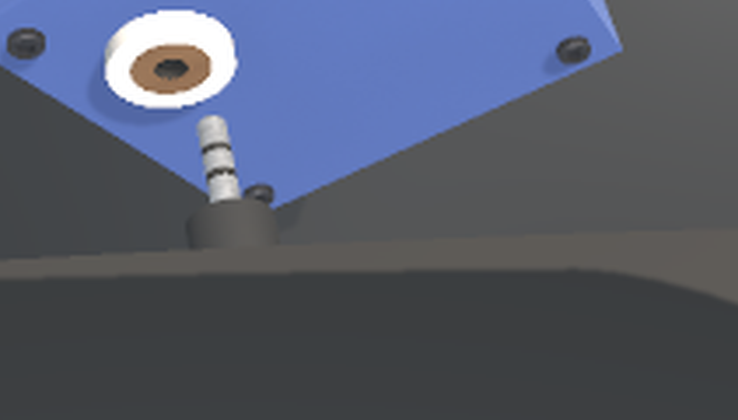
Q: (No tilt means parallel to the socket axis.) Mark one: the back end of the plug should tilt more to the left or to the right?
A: left
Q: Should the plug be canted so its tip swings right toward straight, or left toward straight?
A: Right
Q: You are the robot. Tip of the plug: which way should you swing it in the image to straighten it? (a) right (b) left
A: a
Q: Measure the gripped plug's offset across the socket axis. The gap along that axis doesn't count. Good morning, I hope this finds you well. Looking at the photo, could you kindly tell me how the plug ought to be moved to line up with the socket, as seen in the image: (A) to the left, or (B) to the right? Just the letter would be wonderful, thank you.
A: A
